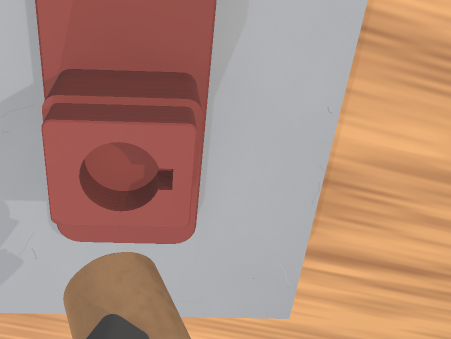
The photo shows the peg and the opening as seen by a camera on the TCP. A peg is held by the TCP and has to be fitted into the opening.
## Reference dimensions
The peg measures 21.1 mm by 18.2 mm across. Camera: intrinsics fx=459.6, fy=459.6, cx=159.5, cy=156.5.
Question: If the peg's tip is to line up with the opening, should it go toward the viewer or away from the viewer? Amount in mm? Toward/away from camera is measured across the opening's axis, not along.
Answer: Toward, 4.8 mm

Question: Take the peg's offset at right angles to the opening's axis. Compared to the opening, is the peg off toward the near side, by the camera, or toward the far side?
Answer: Toward the far side, 4.8 mm.

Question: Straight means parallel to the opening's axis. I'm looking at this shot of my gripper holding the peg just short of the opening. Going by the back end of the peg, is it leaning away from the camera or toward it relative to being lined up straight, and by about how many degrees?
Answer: Away from the camera, 2.6°

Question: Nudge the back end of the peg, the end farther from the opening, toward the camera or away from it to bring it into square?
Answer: Toward the camera

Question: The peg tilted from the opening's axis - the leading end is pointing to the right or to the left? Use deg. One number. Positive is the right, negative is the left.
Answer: -21.3

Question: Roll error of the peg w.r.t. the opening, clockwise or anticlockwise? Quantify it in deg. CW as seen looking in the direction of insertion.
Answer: Clockwise, 34.5 degrees

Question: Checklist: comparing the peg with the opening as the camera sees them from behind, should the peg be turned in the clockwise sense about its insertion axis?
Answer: No

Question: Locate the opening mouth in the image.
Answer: (119,178)

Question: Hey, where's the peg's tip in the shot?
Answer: (110,283)

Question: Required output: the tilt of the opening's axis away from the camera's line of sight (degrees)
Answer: 32.4 degrees

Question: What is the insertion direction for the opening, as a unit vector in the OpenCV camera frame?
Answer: [0.00, -0.49, 0.87]

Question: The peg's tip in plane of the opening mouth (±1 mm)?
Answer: No

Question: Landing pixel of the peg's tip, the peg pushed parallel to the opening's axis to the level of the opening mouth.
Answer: (121,195)
